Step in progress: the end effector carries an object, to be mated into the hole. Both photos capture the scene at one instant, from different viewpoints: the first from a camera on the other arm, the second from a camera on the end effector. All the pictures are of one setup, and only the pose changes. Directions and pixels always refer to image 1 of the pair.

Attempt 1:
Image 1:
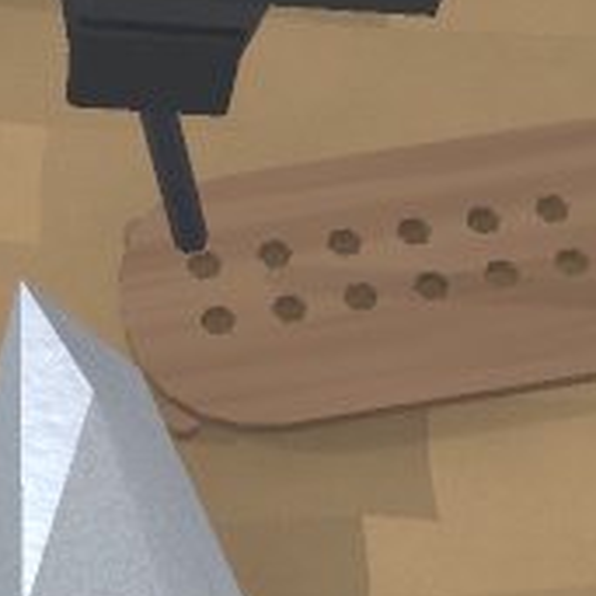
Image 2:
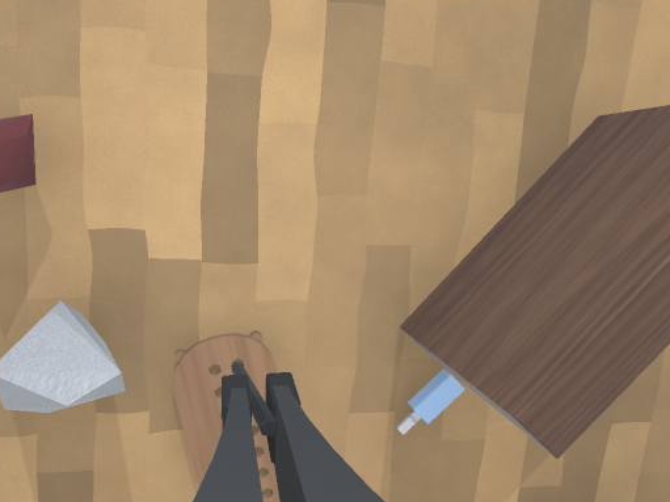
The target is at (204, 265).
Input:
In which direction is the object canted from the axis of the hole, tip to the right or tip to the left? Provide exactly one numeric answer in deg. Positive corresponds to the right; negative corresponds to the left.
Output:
11
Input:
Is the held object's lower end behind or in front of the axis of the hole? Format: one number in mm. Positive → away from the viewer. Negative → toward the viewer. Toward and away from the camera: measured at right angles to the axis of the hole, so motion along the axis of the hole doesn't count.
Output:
-1.1
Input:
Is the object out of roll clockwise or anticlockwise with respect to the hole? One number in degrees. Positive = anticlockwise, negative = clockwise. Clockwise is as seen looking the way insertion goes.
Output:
-2
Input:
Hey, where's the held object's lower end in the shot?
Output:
(191, 242)
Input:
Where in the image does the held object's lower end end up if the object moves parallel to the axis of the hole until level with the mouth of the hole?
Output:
(190, 271)

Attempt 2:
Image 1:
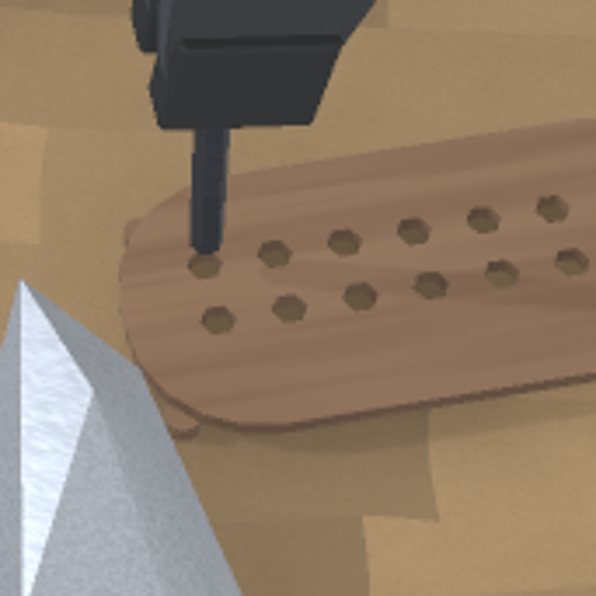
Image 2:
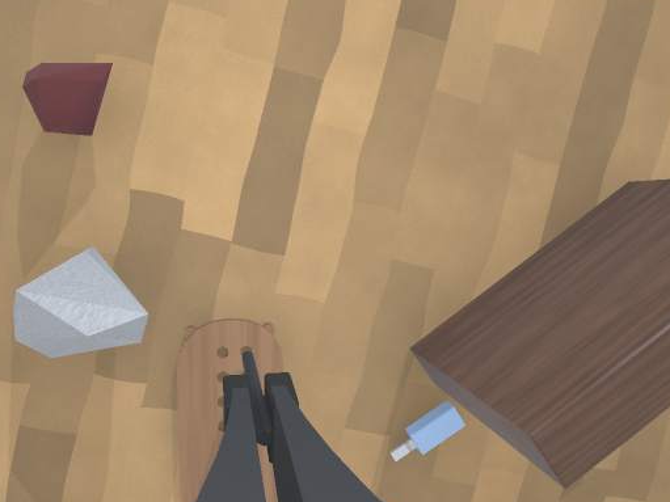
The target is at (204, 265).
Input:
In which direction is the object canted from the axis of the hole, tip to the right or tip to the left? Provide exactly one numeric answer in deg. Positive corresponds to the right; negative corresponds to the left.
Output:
0
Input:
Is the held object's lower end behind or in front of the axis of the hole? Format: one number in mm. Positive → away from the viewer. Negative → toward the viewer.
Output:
0.0
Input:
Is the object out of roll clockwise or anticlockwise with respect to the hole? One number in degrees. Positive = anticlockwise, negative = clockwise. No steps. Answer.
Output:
0
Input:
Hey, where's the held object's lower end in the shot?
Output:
(206, 243)
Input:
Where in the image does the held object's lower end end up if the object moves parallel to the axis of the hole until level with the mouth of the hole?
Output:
(204, 265)

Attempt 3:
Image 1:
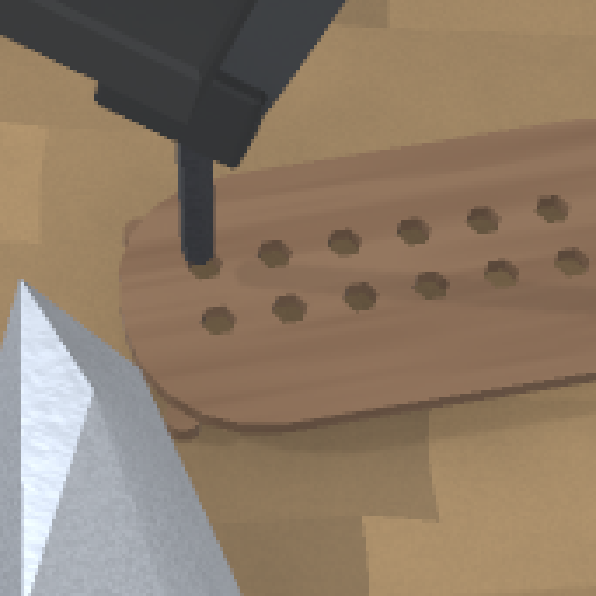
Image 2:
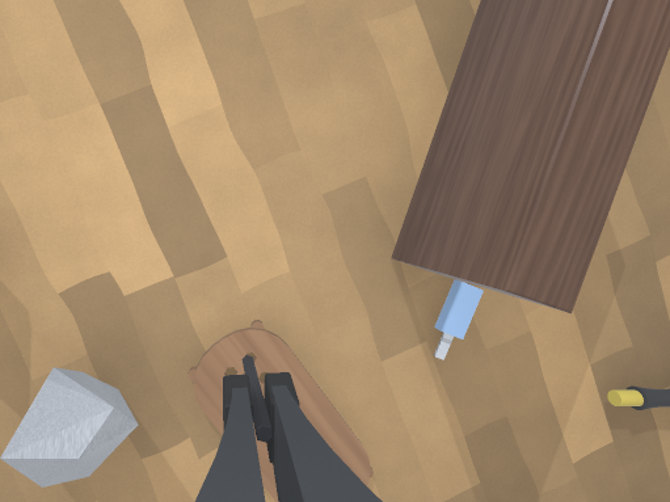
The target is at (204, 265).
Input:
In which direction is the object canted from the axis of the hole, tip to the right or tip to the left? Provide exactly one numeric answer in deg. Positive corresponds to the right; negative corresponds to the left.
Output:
3
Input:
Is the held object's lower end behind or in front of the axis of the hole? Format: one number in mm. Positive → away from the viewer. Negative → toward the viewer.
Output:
-0.8
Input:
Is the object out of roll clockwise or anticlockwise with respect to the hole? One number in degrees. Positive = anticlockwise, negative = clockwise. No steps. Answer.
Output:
-24
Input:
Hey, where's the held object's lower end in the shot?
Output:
(197, 253)
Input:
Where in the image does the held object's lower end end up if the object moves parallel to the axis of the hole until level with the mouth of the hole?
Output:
(197, 269)

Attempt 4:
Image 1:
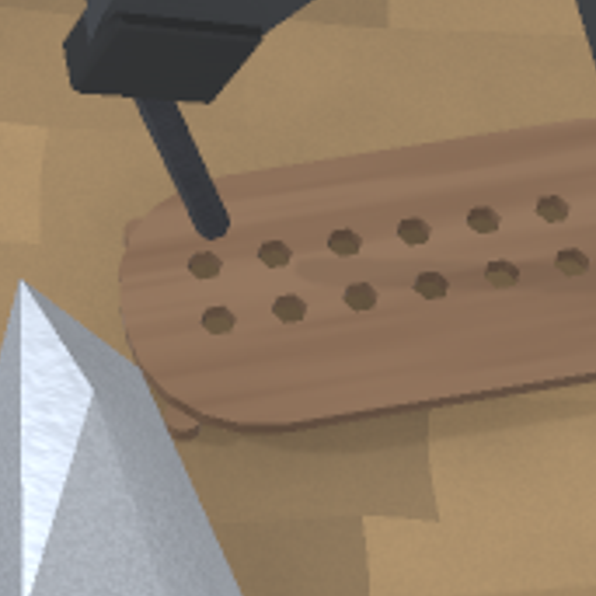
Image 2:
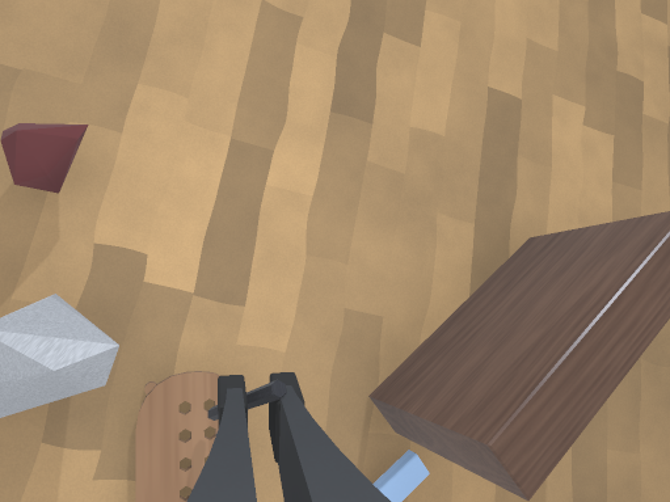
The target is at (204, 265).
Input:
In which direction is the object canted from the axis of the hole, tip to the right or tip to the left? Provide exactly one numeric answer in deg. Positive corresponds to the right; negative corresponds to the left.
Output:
20
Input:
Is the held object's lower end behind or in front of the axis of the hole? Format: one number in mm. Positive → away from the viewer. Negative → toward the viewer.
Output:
0.6
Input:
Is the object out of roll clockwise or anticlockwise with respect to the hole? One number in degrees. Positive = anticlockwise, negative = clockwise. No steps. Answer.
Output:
1
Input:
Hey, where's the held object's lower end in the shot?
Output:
(215, 229)
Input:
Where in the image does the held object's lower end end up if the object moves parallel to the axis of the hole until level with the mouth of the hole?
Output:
(213, 262)

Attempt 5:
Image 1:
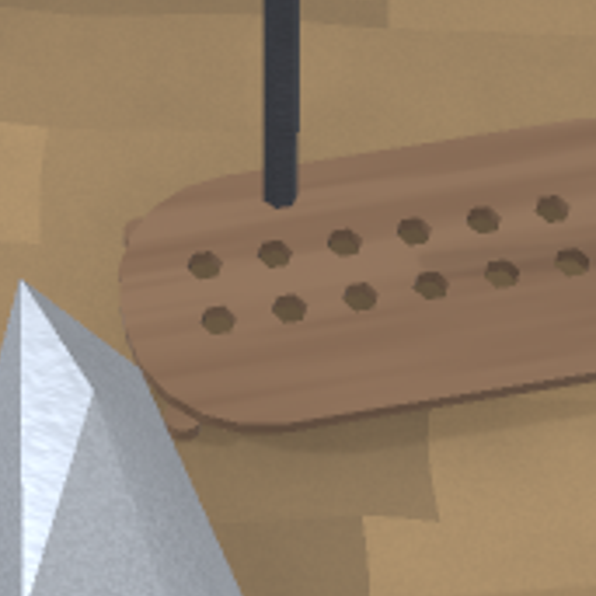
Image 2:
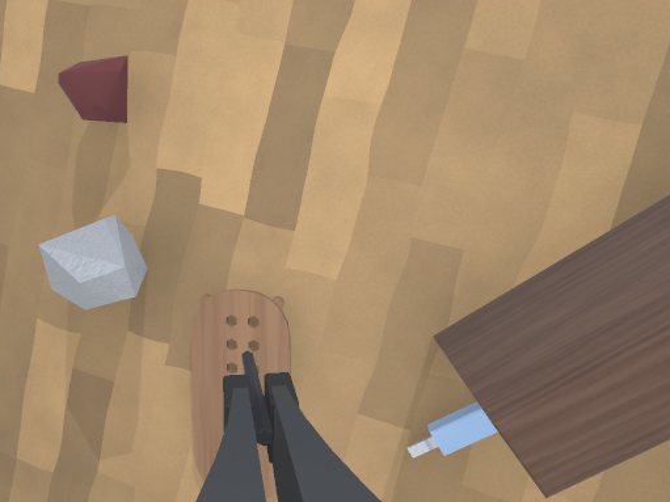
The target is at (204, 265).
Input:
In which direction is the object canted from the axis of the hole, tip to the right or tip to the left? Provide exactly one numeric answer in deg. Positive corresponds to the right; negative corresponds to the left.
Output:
4
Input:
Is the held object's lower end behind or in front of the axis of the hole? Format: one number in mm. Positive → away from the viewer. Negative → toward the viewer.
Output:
3.1
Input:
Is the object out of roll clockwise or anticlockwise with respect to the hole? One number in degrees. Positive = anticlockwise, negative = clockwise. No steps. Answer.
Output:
0
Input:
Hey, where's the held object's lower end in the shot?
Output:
(280, 200)
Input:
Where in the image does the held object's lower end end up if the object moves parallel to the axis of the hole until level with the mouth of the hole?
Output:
(275, 252)
